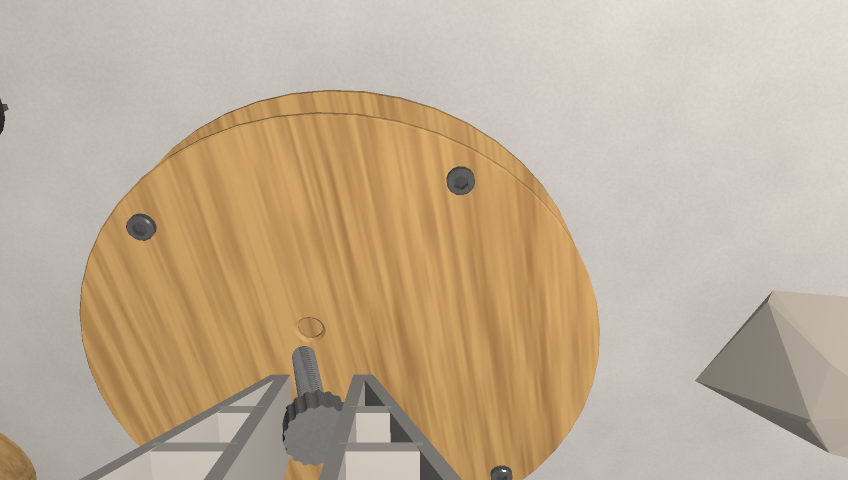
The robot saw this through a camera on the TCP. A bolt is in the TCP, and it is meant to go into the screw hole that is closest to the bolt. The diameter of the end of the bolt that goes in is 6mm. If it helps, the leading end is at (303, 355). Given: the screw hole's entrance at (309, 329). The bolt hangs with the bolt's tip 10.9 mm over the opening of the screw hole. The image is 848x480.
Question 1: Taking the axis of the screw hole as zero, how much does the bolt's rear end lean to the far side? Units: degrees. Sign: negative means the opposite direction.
-13.2
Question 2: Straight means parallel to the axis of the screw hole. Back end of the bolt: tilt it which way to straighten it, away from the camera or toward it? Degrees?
Away from the camera, 13.2°
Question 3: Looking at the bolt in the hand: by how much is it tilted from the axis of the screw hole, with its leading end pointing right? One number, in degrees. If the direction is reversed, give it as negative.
-12.1
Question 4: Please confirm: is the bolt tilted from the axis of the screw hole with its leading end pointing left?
yes
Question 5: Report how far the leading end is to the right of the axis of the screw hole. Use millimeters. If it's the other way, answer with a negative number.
+0.1
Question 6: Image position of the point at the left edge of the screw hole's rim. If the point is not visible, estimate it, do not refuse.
(297, 327)
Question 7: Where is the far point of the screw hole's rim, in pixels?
(307, 339)
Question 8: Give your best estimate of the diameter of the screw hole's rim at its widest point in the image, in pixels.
25
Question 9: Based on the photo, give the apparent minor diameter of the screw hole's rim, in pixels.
20
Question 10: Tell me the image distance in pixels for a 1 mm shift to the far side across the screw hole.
3.0
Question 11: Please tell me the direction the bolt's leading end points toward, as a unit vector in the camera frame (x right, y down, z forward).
[-0.26, -0.30, 0.92]
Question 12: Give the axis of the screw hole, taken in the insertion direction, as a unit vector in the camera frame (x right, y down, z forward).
[0.00, -0.46, 0.89]
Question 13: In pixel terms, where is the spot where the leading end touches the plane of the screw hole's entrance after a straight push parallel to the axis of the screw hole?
(310, 330)
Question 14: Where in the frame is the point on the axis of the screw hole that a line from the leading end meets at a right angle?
(303, 355)
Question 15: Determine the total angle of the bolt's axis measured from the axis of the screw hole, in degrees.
17.8
